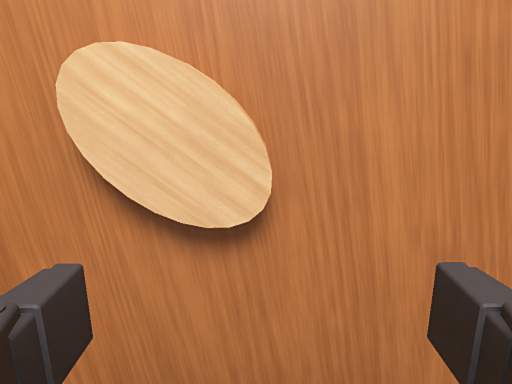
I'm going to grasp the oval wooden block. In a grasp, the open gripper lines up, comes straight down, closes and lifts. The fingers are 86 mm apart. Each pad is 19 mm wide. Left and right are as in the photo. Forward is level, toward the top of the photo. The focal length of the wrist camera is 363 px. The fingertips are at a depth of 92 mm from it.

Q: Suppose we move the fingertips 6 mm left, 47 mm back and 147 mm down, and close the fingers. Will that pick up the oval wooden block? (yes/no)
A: no

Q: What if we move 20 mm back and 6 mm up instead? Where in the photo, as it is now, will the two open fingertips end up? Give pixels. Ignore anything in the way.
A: (88, 383) and (431, 383)

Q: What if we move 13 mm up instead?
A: (62, 334) and (457, 333)
